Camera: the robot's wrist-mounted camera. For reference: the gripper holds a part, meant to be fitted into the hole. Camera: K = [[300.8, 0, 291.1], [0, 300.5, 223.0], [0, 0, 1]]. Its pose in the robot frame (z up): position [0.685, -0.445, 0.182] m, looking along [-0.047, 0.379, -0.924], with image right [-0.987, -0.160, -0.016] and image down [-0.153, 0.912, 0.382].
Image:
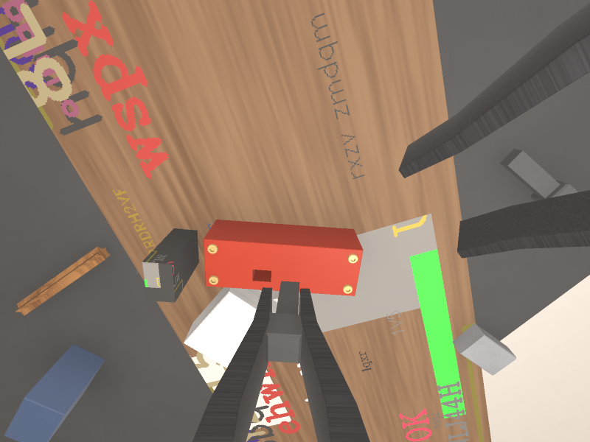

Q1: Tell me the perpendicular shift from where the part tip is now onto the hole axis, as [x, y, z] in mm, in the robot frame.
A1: [17.3, 1.8, 0.0]

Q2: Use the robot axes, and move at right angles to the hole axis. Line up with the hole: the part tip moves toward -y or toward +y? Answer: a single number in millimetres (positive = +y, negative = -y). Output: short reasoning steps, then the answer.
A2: Move to the right ≈ -17.4 mm, along [-1.00, -0.04, 0.00]
Move away from the viewer ≈ 1.0 mm, along [-0.04, 1.00, 0.00]
y: -17.4 × -0.04 + 1.0 × 1.0 = 1.7 mm
Answer: +1.7

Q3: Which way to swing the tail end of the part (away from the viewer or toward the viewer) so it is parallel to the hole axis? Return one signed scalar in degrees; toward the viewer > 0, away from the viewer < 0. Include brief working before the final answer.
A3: If it were straight, the part would be seen about 34° from end-on
It's seen about 32° from end-on
Its tail end leans 34 - 32 = 2° toward the viewer, so its tip points away from the viewer
Answer: -2

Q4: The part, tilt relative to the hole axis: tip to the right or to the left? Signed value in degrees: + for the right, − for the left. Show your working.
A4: Tip at (290, 287)
30 mm back along its center line: (286, 320)
If it were straight, that would be at (288, 322)
The difference has a component of 2.7 px to the left
At about 2.06 px/mm, that's 2.7 / 2.06 = 1.3 mm
Its tail end leans asin(1.3 / 30) = 2° that way, so its tip points to the right
Answer: +2
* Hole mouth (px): (261, 275)
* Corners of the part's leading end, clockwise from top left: (281, 281), (299, 282), (299, 293), (280, 292)
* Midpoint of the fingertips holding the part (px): (285, 307)
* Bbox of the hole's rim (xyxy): [252, 269, 271, 282]
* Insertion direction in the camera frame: [0.02, -0.38, 0.92]
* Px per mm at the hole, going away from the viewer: 1.4
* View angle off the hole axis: 33 degrees
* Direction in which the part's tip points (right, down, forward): [0.05, -0.33, 0.94]
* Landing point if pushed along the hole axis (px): (290, 277)
